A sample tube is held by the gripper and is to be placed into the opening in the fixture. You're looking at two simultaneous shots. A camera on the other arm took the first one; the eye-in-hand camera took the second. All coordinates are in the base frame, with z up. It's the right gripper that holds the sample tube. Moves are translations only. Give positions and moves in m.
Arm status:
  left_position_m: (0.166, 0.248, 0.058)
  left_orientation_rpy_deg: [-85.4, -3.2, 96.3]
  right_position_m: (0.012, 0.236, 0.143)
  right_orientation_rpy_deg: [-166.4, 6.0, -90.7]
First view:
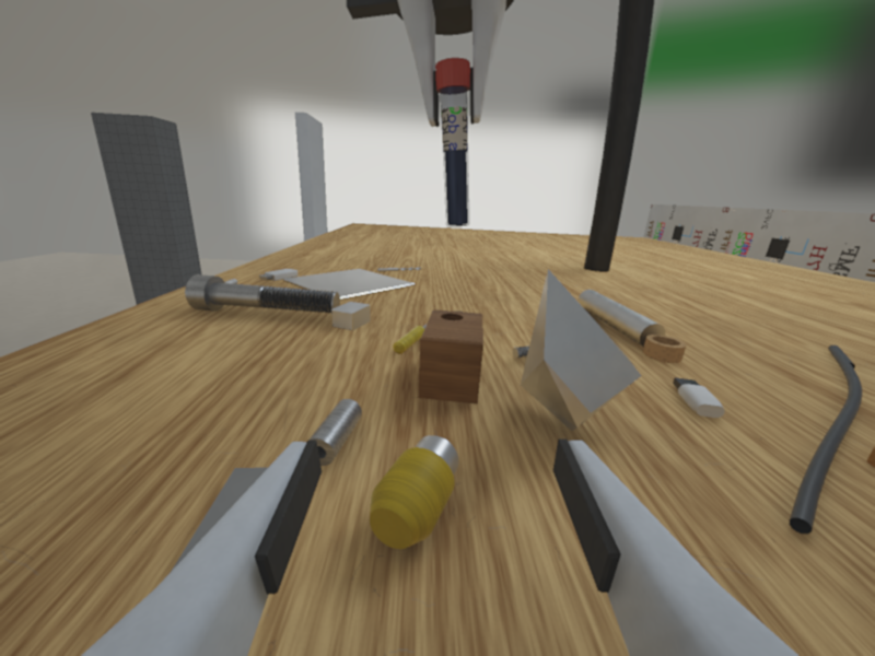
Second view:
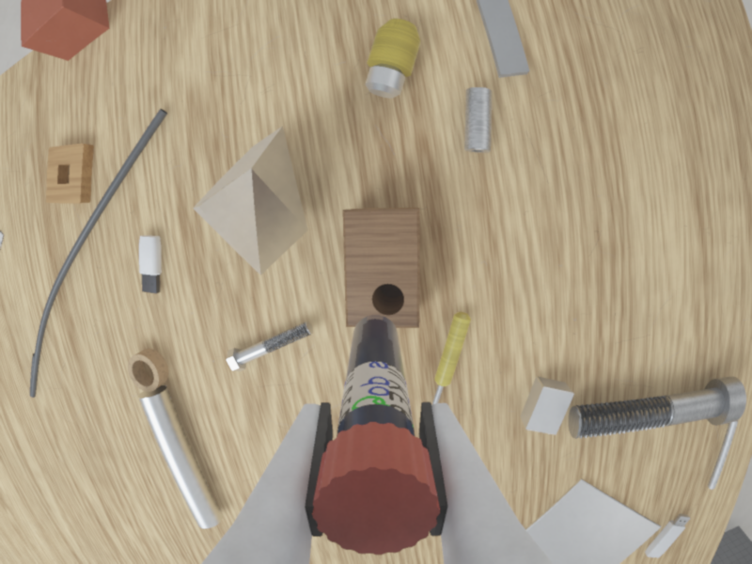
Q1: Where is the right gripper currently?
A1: (0.012, 0.236, 0.143)
